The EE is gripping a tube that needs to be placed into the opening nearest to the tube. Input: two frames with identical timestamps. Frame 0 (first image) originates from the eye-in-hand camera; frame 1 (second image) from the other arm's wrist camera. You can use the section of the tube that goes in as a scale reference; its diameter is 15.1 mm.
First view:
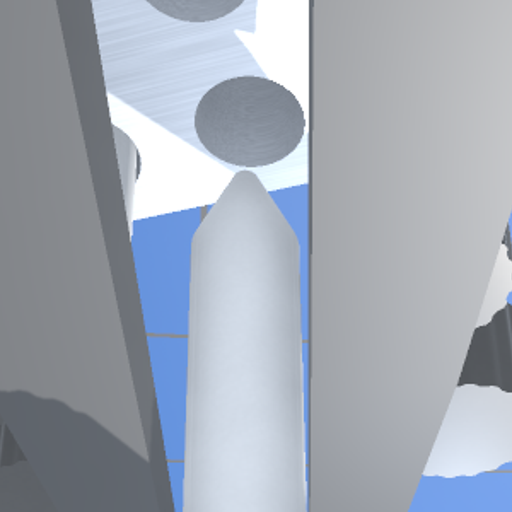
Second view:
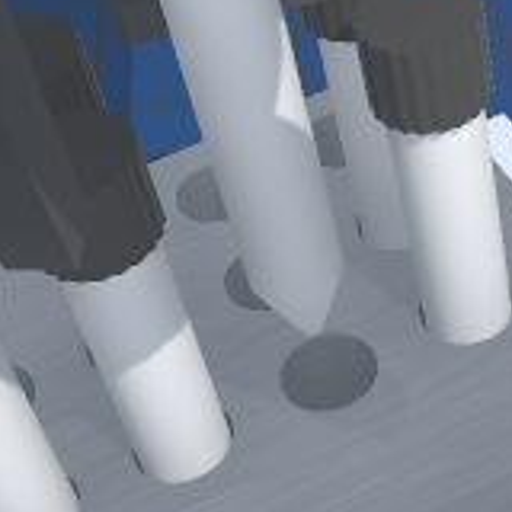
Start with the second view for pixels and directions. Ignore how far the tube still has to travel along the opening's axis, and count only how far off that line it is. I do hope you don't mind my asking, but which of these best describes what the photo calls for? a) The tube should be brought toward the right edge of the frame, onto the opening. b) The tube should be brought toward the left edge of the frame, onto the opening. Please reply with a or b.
a
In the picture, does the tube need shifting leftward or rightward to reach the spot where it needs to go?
It needs shifting rightward.
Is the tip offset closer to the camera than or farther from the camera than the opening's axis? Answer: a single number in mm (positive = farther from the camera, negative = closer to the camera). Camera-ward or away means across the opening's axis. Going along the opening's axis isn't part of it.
0
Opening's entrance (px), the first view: (250, 123)
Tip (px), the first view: (245, 180)
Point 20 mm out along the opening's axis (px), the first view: (250, 220)
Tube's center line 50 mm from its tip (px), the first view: (245, 462)
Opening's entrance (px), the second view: (328, 371)
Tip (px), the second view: (311, 326)
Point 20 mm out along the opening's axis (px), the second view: (306, 290)
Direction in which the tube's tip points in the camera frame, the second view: [0.12, 0.71, 0.69]
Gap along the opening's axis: 12 mm
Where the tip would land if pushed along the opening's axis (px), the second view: (325, 373)
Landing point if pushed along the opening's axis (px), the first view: (245, 124)
